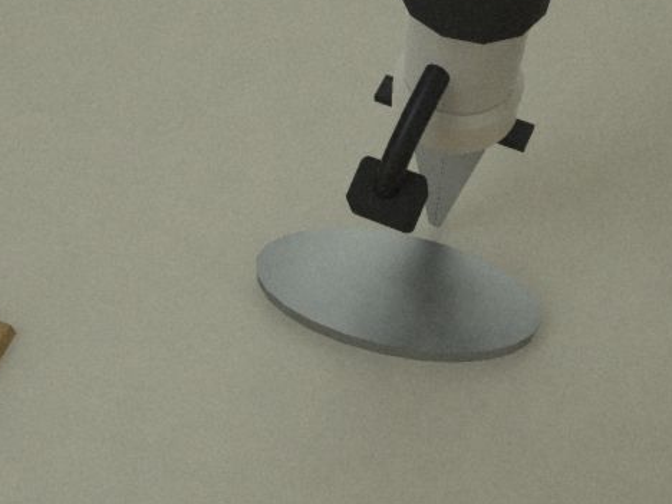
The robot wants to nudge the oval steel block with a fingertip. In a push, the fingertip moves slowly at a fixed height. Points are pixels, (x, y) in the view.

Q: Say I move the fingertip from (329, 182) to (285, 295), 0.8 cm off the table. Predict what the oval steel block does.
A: It slides, and turns counterclockwise by about 25° (seen from above).
